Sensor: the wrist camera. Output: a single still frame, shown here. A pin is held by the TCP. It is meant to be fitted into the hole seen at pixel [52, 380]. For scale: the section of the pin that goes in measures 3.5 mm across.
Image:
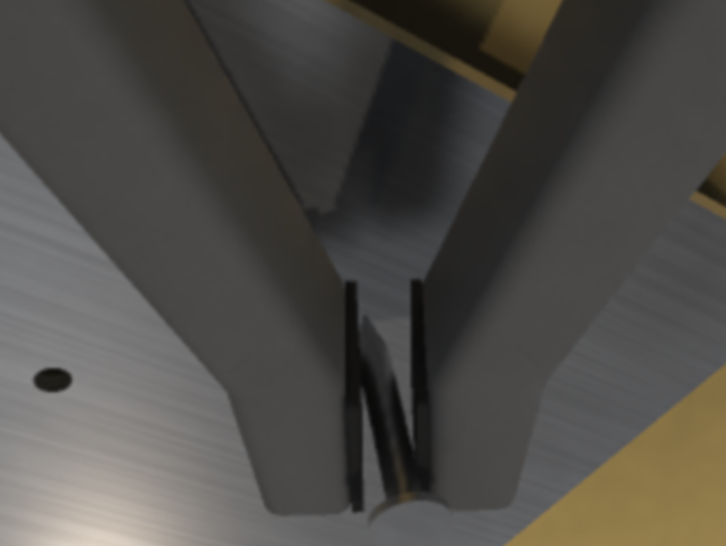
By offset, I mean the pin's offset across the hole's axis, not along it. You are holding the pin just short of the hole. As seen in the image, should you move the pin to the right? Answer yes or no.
No

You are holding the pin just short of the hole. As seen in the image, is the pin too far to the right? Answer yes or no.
Yes

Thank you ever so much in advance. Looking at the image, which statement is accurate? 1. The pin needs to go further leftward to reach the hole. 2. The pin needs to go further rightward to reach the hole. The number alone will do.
1

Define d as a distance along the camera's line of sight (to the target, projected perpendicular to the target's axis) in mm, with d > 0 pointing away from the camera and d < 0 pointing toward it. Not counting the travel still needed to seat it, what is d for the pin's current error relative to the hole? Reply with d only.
-9.9

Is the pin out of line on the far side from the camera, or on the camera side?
On the camera side, 9.9 mm.
